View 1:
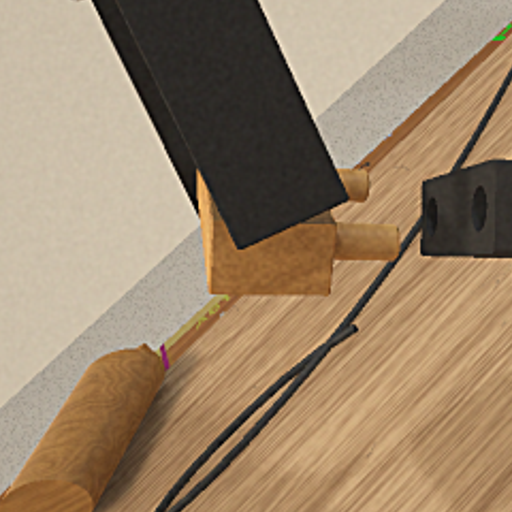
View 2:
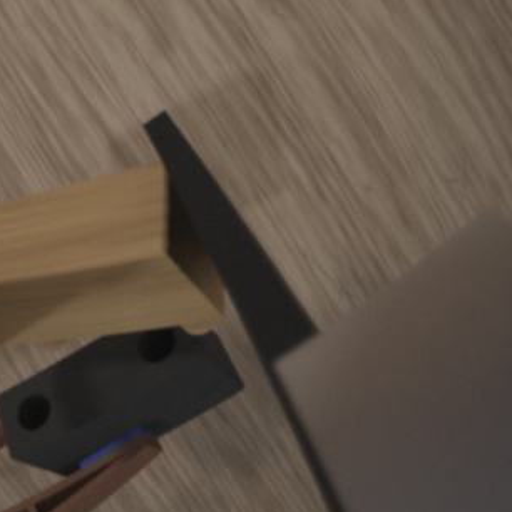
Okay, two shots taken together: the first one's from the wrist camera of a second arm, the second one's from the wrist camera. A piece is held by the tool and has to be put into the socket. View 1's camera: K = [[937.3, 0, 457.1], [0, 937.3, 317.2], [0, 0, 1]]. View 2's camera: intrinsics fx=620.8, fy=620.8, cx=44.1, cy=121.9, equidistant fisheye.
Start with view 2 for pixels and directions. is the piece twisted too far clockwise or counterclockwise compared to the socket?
clockwise

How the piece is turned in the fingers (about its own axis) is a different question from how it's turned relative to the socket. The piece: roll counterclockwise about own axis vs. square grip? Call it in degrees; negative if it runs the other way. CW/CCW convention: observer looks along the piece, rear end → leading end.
-26
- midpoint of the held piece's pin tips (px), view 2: x=124, y=328
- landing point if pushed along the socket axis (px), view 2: x=150, y=348
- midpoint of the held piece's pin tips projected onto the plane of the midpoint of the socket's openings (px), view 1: x=433, y=214
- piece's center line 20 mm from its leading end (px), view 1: x=278, y=208
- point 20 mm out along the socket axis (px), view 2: x=35, y=344
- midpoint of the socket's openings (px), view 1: x=453, y=213
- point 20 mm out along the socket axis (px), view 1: x=348, y=208

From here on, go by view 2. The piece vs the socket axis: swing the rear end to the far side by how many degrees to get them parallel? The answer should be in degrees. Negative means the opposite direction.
0
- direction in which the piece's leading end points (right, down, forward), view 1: [0.95, 0.00, 0.31]

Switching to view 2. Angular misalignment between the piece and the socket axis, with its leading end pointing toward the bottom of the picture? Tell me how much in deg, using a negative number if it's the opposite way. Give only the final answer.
0
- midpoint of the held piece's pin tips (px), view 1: x=380, y=212
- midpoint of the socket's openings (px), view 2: x=93, y=379
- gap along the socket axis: 10.9 mm

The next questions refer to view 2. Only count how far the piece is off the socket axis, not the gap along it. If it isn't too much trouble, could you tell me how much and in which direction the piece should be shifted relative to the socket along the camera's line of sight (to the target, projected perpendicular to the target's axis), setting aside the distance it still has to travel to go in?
6.6 mm away from the camera

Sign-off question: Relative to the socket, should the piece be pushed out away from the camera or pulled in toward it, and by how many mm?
Out away from the camera, 6.6 mm
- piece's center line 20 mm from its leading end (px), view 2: x=64, y=280

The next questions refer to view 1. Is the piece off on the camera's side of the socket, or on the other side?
the other side

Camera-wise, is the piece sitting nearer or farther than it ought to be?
farther
